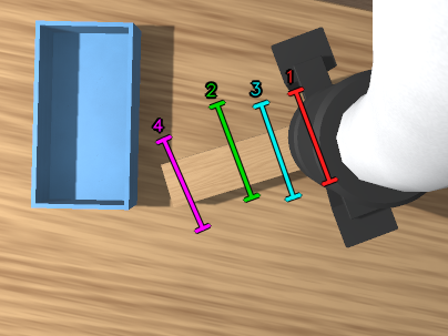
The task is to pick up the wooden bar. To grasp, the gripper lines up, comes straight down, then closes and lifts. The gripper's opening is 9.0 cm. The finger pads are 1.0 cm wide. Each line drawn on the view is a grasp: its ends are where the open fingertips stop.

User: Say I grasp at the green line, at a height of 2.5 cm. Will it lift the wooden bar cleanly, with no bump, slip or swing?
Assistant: Yes.
